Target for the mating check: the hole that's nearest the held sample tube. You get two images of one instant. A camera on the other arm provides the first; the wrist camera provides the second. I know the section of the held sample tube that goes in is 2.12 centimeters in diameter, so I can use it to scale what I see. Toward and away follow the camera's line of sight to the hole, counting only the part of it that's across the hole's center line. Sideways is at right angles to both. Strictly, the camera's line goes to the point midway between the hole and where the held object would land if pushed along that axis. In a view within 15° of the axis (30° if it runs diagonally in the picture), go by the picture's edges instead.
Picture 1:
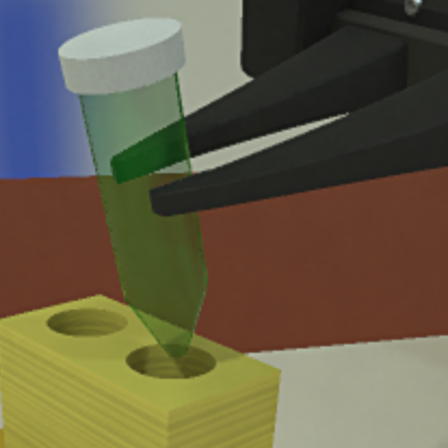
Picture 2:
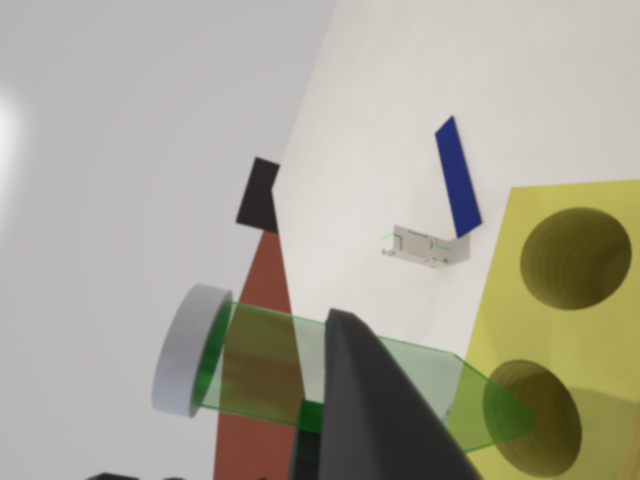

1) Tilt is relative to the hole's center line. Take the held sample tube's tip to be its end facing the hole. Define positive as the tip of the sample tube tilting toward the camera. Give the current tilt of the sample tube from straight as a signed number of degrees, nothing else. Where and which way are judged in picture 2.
14
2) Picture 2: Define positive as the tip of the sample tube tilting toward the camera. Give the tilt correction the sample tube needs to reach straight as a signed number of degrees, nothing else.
-14
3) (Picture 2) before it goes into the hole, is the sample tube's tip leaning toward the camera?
yes
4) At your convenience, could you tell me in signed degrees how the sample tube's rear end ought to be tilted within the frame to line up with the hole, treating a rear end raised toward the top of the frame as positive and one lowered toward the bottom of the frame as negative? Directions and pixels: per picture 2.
-6°
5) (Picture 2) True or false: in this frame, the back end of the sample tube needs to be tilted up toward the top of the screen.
False
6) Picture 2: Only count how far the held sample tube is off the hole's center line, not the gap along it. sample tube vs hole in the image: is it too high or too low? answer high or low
low
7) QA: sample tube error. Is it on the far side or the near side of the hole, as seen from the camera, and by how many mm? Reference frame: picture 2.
Near side, 1.6 mm
